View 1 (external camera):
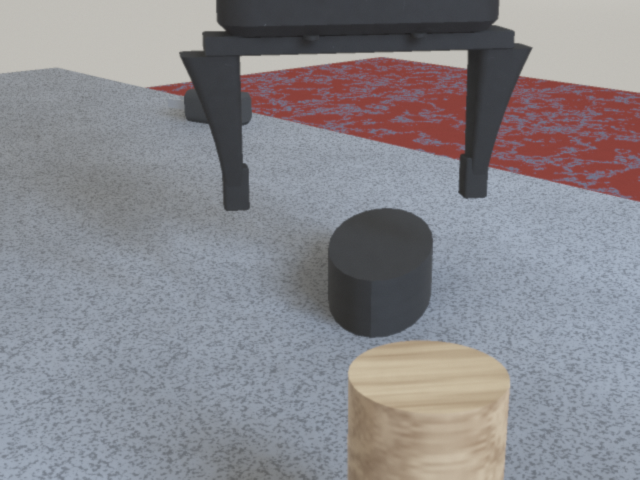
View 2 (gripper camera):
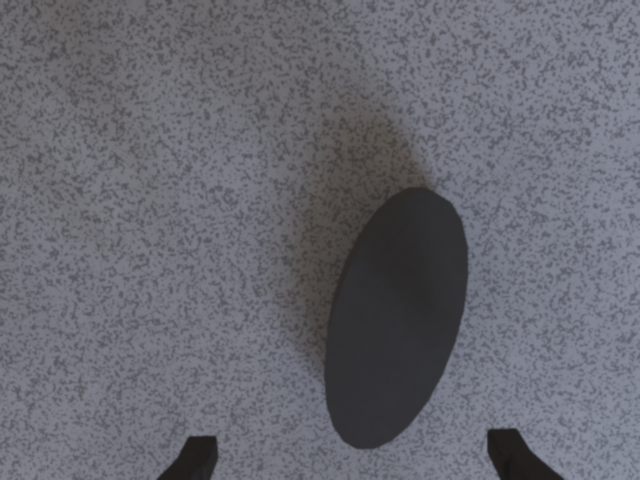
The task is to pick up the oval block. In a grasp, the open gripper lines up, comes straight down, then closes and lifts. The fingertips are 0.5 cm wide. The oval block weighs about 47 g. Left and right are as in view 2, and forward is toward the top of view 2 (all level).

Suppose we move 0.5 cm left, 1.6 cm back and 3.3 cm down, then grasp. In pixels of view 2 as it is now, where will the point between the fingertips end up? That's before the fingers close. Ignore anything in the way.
[334, 434]

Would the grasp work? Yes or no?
No

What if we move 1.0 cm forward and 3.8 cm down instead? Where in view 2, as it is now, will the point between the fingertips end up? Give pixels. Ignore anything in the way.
[348, 355]

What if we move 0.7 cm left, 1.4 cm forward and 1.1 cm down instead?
[327, 378]

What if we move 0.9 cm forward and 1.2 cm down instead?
[350, 391]

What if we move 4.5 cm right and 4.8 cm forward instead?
[529, 273]
